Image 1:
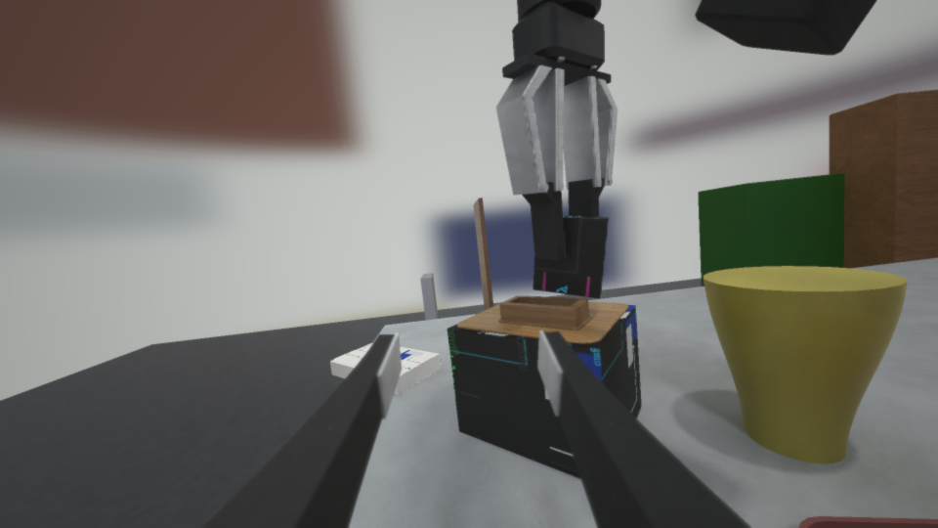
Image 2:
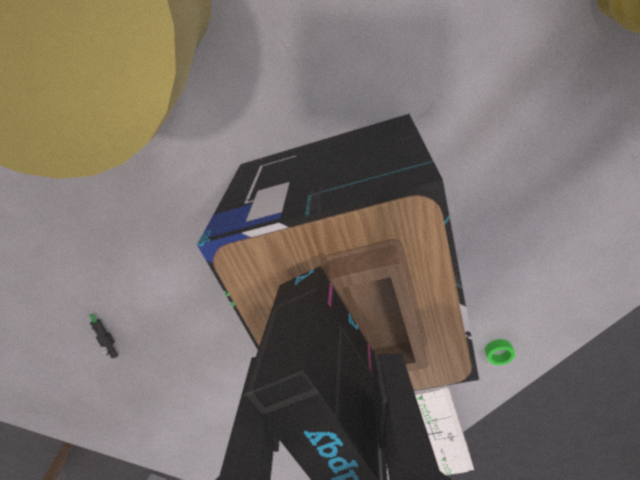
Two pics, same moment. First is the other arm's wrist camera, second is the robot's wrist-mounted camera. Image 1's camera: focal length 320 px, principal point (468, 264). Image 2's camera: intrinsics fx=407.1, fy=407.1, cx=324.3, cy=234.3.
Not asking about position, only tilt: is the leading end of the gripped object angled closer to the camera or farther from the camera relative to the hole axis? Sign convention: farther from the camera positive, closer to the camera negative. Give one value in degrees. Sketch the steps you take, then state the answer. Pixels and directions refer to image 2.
Leading end at (330, 322)
50 mm back along its center line: (321, 425)
If it were straight, that would be at (326, 443)
The difference has a component of 16.1 px closer to the camera
At about 2.03 px/mm, that's 16.1 / 2.03 = 7.9 mm
Its back end leans asin(7.9 / 50) = 9° that way, so its leading end points farther from the camera
So: 9
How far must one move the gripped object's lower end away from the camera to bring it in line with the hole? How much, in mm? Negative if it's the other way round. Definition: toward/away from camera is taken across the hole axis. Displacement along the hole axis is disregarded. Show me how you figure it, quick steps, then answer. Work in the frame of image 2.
Image 2: leading end at (330, 322), hole at (381, 327)
Image 1: leading end at (566, 291), hole at (542, 301)
Let g be the gap along the axis, d the offset away from image 2's camera, and s the offset to the right in image 2
s ≈ -20.5 mm
In image 2 it looks -3.7 mm out along the axis: 0.71 g + 0.7 d + 0.06 s = -3.7
In image 1 it looks 6.5 mm out along the axis: 0.97 g + 0.15 d - 0.18 s = 6.5
Solving: g = 4.1 mm, d = -7.7 mm
So: 7.7
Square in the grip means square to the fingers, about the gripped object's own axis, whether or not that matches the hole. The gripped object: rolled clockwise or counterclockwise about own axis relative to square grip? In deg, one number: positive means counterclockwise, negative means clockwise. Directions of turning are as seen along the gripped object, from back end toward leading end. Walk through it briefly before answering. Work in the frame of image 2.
Across its leading end, its midline runs from (311, 330) to (349, 314)
Square in the fingers, that would run from (308, 322) to (352, 322)
So it's rolled about 28° counterclockwise
So: 28
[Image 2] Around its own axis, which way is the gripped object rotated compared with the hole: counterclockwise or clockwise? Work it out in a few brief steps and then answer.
Across its leading end, its midline runs from (311, 330) to (349, 314)
Matched to the hole, that would run from (310, 327) to (351, 317)
So it's rolled about 12° counterclockwise
So: counterclockwise
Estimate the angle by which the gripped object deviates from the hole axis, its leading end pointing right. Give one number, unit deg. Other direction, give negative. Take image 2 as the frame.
1
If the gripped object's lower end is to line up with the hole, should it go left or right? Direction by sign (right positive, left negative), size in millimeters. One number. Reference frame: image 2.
20.5
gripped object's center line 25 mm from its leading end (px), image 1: (569, 259)
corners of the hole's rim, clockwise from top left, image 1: (507, 302), (519, 296), (579, 299), (570, 306)
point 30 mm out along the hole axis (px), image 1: (538, 261)
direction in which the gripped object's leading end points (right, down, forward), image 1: [-0.01, 0.98, 0.21]
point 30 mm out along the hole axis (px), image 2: (388, 389)
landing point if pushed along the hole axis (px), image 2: (330, 315)
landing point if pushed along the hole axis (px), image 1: (567, 296)
